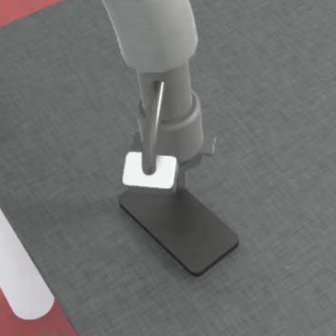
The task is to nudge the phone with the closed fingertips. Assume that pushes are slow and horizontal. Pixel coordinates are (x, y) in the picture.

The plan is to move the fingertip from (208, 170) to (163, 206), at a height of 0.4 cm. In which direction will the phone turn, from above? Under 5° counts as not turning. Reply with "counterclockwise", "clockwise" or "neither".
counterclockwise
